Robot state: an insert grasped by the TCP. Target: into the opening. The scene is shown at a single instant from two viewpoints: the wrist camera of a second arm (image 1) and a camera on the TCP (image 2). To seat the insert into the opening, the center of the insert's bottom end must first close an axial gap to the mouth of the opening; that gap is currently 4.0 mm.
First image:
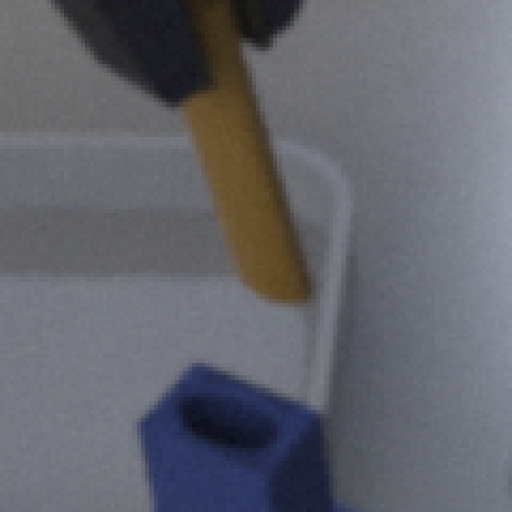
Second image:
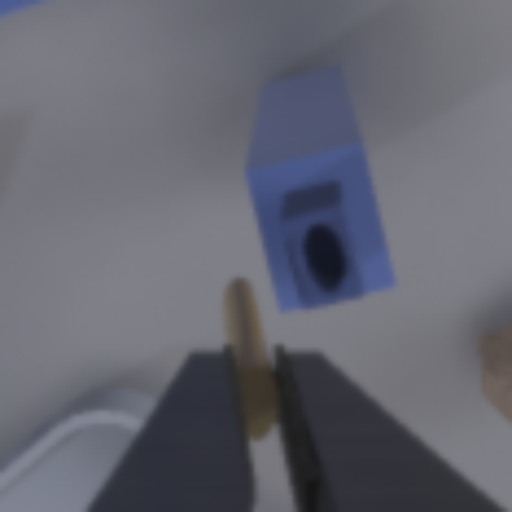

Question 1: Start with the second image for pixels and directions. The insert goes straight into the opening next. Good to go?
Not yet. Tilt the insert's tail end 5.8 degrees left and 3.5 degrees up in the image, pivoting on its leading end. Turn it 14.9 degrees counterclockwise, as seen from its tail end. Move the insert 9.9 mm right and 5.4 mm up in the image. Then slide it straight in.
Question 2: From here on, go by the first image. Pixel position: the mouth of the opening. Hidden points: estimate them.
(229, 417)
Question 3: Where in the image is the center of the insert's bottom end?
(274, 277)
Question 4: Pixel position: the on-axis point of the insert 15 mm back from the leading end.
(229, 134)
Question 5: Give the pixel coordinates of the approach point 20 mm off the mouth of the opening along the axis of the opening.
(195, 220)
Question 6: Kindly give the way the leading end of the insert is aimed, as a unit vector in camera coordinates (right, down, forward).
[0.08, 0.67, 0.74]
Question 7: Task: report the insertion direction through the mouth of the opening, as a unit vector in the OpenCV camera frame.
[-0.03, 0.70, 0.71]
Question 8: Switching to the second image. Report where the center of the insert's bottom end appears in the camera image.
(239, 308)
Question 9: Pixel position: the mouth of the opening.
(323, 258)
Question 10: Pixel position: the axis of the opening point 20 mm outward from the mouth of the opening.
(326, 301)
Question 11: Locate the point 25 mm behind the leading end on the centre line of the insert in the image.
(254, 388)
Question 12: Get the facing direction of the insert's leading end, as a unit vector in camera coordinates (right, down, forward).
[0.00, -0.26, 0.97]
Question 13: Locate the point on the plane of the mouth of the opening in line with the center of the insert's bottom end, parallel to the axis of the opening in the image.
(240, 300)
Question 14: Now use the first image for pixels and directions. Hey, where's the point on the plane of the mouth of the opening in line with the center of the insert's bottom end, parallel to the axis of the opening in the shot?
(279, 313)
